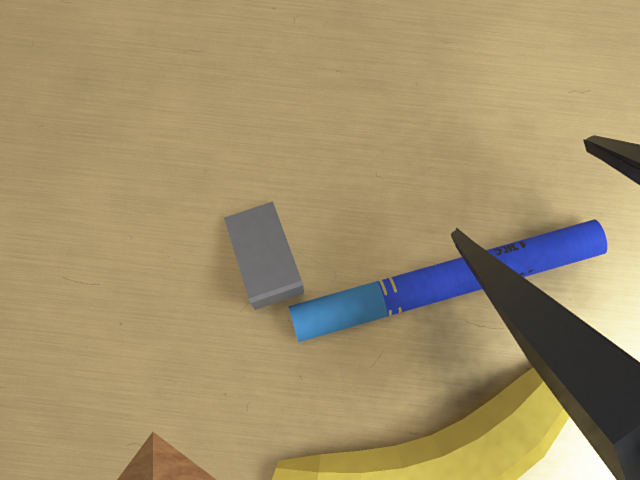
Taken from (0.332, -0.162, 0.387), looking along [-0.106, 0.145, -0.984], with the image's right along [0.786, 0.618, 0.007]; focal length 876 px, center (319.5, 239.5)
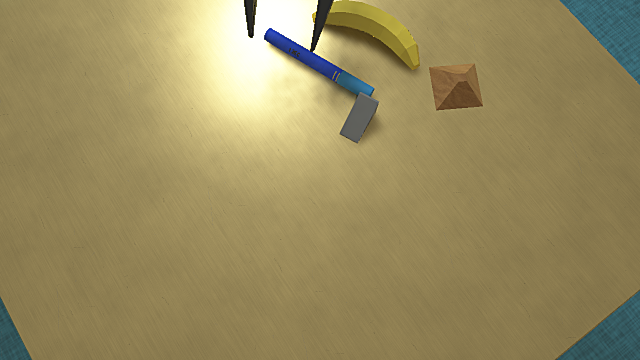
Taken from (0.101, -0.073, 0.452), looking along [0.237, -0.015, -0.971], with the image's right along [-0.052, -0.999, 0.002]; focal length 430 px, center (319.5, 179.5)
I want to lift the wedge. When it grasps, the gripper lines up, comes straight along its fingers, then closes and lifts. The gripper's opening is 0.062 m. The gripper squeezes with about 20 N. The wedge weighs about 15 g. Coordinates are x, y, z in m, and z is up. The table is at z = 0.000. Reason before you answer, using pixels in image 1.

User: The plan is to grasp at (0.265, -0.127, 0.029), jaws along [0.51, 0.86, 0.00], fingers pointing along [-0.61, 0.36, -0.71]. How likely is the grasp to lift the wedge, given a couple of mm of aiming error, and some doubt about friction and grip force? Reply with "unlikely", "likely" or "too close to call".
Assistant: Open fingertips: (168, 258) and (308, 206)
Their height above the table: 0.029 m
Way in: clear.
Between the pads: nothing. They close 0.012 m to the side of it.
Answer: unlikely
